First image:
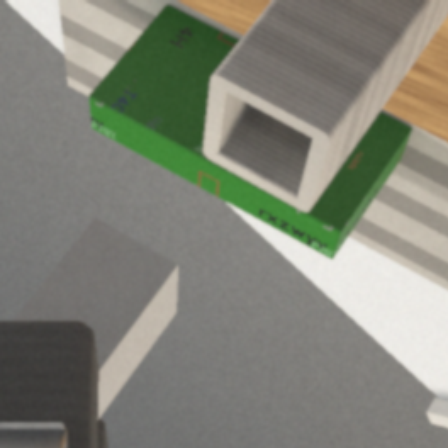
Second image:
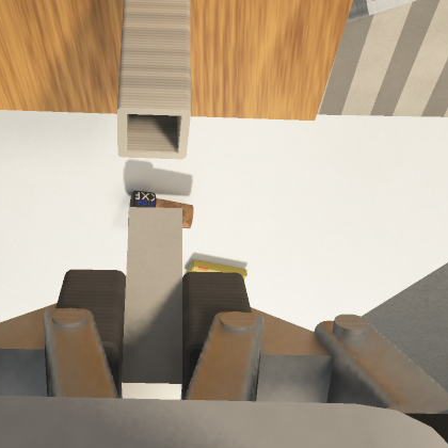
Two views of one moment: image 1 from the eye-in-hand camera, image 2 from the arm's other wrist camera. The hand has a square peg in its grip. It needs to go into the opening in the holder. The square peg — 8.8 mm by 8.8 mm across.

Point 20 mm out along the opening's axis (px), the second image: [150, 226]
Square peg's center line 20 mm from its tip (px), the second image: [153, 326]
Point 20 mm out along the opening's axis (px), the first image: [147, 300]
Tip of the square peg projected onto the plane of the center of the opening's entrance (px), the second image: [157, 145]
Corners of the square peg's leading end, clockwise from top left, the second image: [129, 207], [182, 208], [180, 238], [130, 237]
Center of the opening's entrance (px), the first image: [262, 146]
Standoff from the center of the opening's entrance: 17.3 mm
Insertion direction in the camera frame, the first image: [0.55, -0.77, 0.32]
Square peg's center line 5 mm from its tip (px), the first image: [106, 306]
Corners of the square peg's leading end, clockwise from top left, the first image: [95, 217], [178, 264], [176, 312], [100, 268]
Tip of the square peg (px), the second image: [155, 223]
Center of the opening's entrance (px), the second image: [153, 134]
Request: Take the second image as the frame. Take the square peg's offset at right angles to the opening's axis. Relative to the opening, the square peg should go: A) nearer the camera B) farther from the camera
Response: A
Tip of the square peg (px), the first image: [137, 266]
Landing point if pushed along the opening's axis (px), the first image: [235, 137]
